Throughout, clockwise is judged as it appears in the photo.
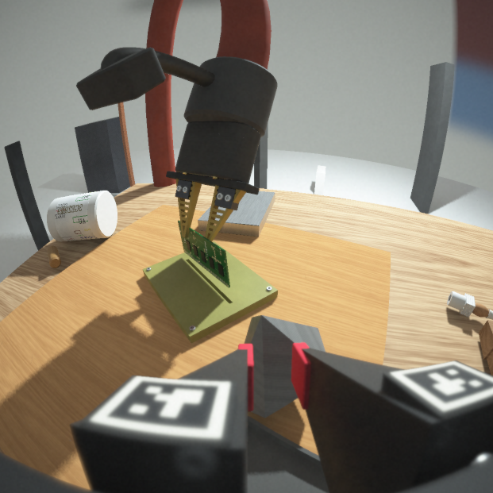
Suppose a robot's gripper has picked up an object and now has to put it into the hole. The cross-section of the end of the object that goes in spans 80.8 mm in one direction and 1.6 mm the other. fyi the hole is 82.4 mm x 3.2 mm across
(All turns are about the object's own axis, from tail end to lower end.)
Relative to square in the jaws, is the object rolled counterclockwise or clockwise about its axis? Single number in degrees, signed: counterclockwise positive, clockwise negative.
-18
